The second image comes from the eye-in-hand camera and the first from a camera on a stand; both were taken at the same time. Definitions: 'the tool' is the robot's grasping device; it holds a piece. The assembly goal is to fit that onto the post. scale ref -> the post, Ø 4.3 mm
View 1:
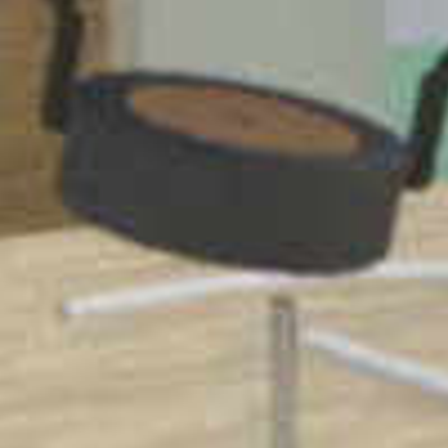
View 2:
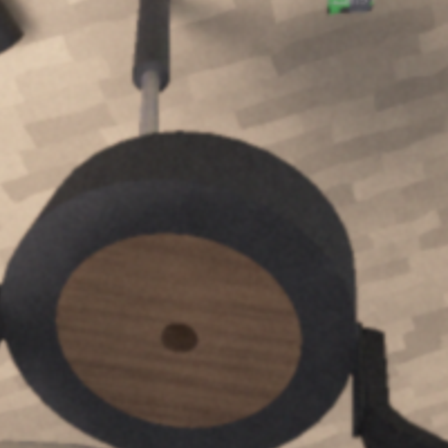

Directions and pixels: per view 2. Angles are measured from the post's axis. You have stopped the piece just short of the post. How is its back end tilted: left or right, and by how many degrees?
Left, 11°
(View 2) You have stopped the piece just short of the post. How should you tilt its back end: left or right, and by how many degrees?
Right, 11°
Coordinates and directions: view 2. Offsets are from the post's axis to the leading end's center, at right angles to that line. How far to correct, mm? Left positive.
9.3 mm
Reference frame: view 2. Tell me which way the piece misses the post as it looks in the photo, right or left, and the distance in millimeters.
Right, 9.3 millimeters
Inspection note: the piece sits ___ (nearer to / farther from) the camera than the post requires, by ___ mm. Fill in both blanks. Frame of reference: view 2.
Farther from, 3.3 mm
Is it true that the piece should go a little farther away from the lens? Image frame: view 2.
No
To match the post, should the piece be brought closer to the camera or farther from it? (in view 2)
Closer
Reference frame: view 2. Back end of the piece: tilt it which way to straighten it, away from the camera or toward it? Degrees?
Away from the camera, 3°
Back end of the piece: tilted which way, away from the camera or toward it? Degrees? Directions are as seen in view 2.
Toward the camera, 3°
